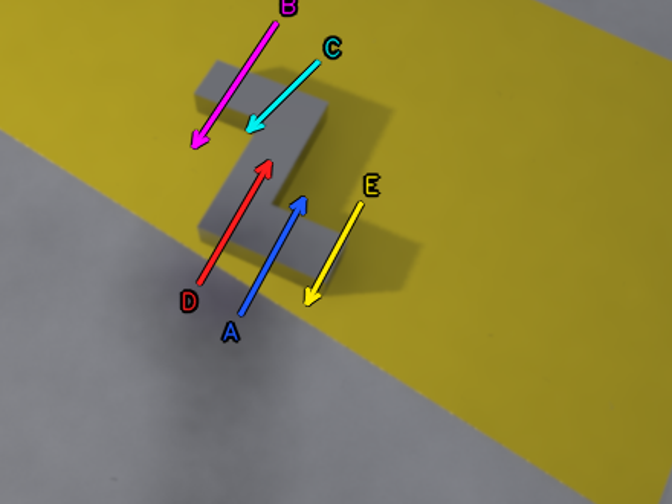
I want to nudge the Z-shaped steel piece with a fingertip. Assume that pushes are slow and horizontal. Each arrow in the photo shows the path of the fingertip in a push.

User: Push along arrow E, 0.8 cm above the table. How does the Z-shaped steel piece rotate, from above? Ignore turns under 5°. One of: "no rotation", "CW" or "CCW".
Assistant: CW

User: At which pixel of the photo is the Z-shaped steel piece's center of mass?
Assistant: (266, 169)

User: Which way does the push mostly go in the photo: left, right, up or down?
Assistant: down

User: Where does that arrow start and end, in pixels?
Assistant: From (361, 203) to (307, 302)
